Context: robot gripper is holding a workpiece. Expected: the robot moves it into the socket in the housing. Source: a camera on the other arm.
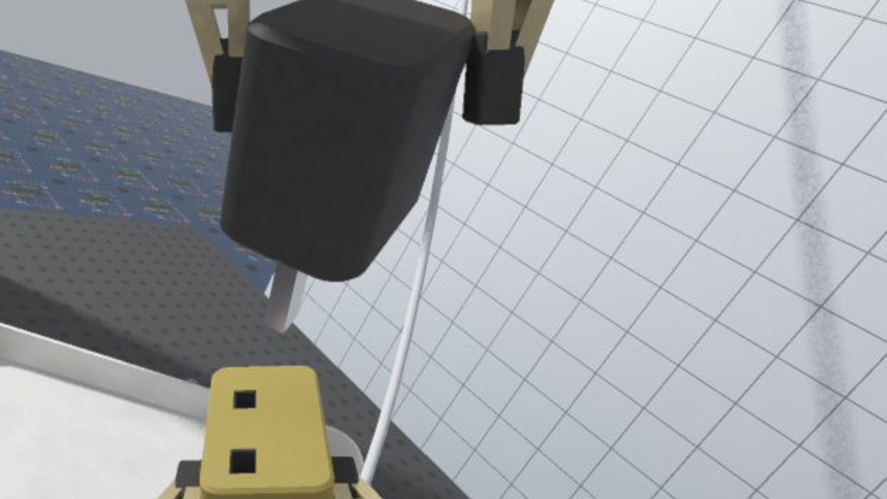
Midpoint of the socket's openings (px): [244, 427]
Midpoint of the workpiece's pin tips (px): [305, 292]
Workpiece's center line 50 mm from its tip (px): [368, 39]
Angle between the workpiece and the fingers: 21 degrees
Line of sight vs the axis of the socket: 55 degrees
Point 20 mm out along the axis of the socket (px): [241, 344]
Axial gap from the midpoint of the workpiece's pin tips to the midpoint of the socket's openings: 30.3 mm
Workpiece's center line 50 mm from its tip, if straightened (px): [306, 22]
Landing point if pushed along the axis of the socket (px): [304, 422]
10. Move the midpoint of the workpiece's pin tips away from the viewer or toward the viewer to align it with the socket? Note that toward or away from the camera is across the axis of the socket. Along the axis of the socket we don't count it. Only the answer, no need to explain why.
Toward
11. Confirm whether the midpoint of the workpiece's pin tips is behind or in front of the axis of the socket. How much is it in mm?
Behind, 1.7 mm
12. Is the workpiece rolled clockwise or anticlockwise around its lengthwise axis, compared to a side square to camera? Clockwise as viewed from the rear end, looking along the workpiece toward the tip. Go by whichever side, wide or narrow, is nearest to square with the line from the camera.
Clockwise
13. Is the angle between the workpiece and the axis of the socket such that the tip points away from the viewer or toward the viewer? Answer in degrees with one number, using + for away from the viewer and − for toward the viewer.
15
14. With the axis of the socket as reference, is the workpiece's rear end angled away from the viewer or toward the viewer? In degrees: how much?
Toward, 15 degrees
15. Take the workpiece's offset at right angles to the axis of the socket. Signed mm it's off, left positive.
-13.0 mm
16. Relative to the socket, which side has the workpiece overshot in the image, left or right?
Right
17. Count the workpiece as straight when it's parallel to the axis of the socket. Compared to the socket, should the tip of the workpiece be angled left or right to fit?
Right.
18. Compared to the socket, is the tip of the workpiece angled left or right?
Left.
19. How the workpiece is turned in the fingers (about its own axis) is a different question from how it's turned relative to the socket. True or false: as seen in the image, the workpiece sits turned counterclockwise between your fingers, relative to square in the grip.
False
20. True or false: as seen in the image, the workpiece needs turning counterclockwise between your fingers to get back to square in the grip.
True
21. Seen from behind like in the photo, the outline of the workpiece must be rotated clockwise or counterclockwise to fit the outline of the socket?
counterclockwise
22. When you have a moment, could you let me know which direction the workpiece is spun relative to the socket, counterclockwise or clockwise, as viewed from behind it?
Clockwise
